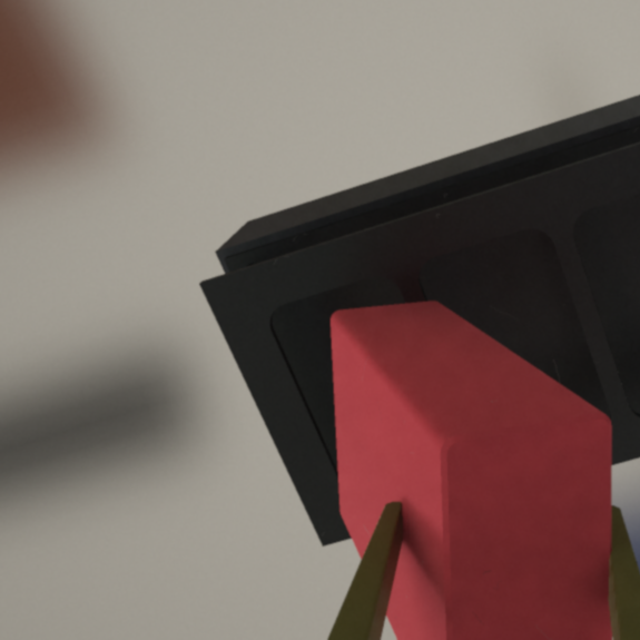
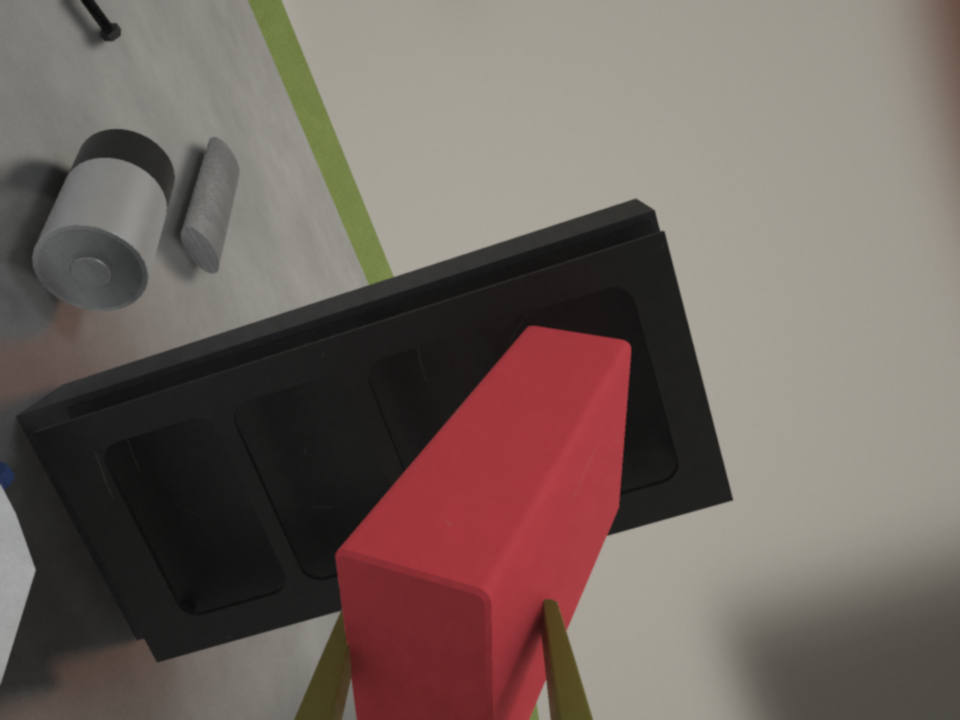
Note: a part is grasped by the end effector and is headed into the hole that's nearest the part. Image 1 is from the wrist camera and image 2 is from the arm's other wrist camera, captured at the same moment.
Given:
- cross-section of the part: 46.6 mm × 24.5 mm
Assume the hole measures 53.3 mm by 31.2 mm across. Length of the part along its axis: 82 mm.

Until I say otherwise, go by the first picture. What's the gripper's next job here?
Swing the part's rear end 18° left and 17° away from the camera, pivoting on its leading end. Turn it 19° counterclockwise, as seen from its rear end. Shift the part 5 mm left and 3 mm away from the camera. Then slide it straight in.

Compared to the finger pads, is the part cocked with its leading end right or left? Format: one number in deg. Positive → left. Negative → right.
+22
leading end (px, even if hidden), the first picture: x=390, y=408
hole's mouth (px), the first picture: x=370, y=393
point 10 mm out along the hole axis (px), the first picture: x=362, y=415
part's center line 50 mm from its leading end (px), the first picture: x=460, y=497
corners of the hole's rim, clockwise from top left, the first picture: x=262, y=310, x=392, y=270, x=472, y=471, x=350, y=506
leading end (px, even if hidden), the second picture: x=573, y=421
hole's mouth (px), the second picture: x=595, y=401
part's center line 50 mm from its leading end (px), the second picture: x=495, y=554
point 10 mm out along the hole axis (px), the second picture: x=601, y=416
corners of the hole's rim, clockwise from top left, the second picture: x=502, y=320, x=629, y=281, x=682, y=477, x=564, y=511
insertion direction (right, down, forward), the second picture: [0.01, -0.31, 0.95]
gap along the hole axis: 9 mm
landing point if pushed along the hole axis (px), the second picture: x=569, y=406
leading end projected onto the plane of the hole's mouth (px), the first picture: x=397, y=388

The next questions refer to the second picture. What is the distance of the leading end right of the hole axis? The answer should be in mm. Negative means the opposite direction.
-6

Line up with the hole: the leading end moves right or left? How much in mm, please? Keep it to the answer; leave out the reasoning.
right, 6 mm
